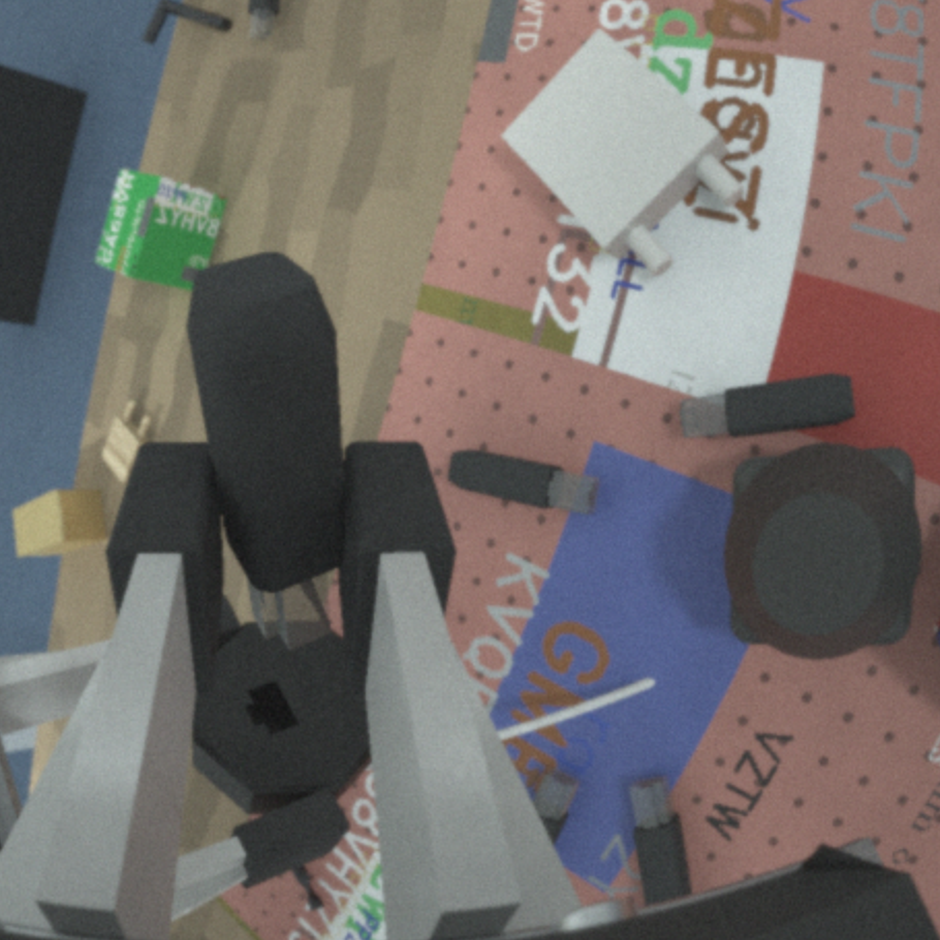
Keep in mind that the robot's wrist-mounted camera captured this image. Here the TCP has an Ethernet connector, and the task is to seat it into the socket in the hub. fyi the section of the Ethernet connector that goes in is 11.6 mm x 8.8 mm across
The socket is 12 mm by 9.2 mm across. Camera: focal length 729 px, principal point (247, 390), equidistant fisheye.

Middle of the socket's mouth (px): (273, 707)
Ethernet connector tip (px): (293, 615)
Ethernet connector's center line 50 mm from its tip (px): (258, 320)
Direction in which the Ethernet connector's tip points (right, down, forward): [0.11, 0.82, 0.56]
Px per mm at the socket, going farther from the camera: 4.0
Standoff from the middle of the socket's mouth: 56.0 mm
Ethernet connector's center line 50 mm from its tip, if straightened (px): (344, 350)
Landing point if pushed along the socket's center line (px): (264, 748)

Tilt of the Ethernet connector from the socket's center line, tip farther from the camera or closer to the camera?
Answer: Closer

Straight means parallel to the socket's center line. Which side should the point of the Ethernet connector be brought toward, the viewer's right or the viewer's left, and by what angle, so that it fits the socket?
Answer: The viewer's left, 11.1°

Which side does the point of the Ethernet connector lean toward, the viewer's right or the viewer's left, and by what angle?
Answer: The viewer's right, 11.1°

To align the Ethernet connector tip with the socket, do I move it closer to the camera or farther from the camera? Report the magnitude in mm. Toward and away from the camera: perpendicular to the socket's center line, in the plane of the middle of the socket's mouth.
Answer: Farther, 10.1 mm

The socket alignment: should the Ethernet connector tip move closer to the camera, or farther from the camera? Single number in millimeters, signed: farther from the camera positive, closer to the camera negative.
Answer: 10.1

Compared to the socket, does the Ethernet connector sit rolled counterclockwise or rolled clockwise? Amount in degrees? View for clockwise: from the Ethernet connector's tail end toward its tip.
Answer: Clockwise, 2.0 deg
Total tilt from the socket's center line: 12.1 deg
